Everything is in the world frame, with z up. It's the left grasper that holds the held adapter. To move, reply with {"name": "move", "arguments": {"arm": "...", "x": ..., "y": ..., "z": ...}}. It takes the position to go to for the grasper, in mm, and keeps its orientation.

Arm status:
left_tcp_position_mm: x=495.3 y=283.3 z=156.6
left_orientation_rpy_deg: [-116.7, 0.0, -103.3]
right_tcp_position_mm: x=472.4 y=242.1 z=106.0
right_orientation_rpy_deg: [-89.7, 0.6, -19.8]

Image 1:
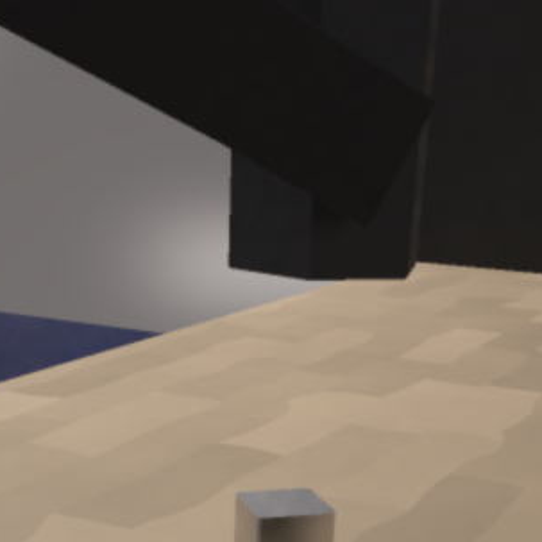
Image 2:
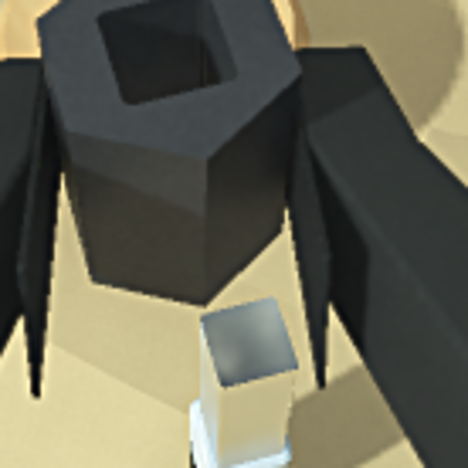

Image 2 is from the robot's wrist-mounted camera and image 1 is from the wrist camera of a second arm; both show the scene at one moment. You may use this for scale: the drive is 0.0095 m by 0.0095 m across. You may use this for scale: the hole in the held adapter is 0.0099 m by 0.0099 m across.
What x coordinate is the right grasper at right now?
472.4
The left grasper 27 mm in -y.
{"name": "move", "arguments": {"arm": "left", "x": 495.3, "y": 256.3, "z": 156.6}}
